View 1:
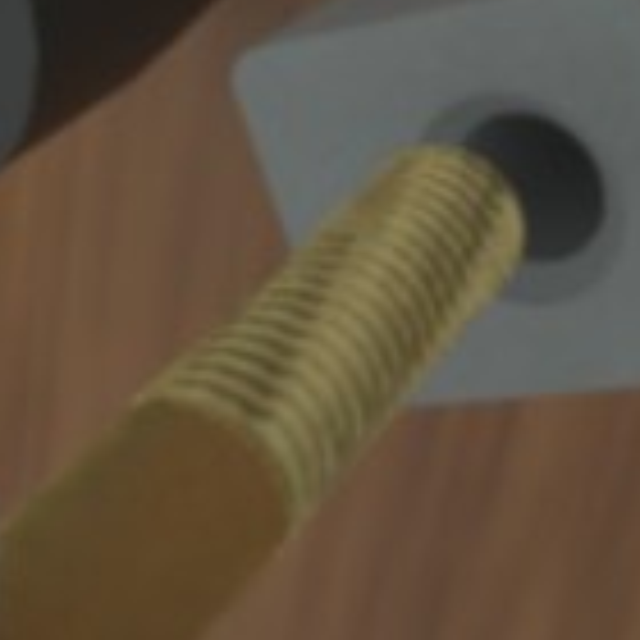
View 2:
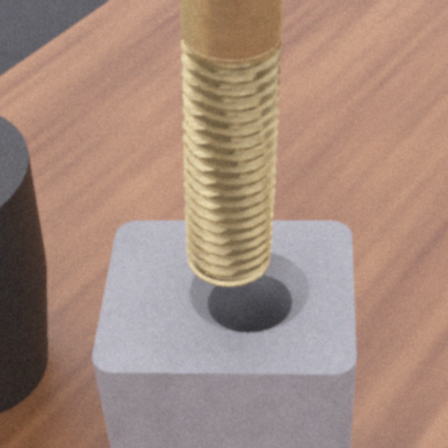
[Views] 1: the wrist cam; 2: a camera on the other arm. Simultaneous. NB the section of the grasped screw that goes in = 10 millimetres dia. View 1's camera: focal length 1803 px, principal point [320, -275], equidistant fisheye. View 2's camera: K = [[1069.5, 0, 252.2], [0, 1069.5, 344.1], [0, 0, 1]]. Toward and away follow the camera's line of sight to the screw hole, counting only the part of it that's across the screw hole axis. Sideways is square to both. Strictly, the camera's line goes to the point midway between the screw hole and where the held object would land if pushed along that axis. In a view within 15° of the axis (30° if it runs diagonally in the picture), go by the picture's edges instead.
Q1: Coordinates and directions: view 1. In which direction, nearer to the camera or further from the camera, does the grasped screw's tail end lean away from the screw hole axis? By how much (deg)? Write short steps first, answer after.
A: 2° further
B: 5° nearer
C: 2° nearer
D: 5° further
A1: If it were straight, the grasped screw would be seen about 37° from end-on
It's seen about 35° from end-on
Its tail end leans 37 - 35 = 2° nearer to the camera, so its leading end points further from the camera
Final answer: C
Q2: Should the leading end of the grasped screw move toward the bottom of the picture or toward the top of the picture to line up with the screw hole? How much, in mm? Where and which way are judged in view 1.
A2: Down, 2.1 mm
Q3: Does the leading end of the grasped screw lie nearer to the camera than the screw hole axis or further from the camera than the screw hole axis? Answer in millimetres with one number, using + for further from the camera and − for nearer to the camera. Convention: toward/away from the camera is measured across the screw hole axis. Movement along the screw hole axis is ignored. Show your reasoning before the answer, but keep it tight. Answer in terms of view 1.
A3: View 1: leading end at [448, 217], screw hole at [515, 201]
View 2: leading end at [228, 259], screw hole at [249, 290]
Let g be the gap along the axis, d the offset away from view 1's camera, and s the offset downward in view 1
s ≈ -2.1 mm
In view 1 it looks 3.5 mm out along the axis: 0.57 g + 0.82 d + 0.01 s = 3.5
In view 2 it looks 3.7 mm out along the axis: 0.72 g - 0.3 d - 0.62 s = 3.7
Solving: g = 4.0 mm, d = 1.5 mm
Final answer: +1.5
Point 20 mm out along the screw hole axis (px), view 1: [355, 356]
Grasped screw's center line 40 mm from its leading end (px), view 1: [76, 608]
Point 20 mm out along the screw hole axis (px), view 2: [243, 153]
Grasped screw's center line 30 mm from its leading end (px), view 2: [231, 33]
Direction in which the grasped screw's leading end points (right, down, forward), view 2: [-0.03, 0.66, 0.75]
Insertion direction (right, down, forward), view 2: [0.03, 0.68, 0.73]
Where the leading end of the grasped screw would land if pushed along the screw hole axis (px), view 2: [230, 284]
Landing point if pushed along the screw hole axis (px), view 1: [477, 191]
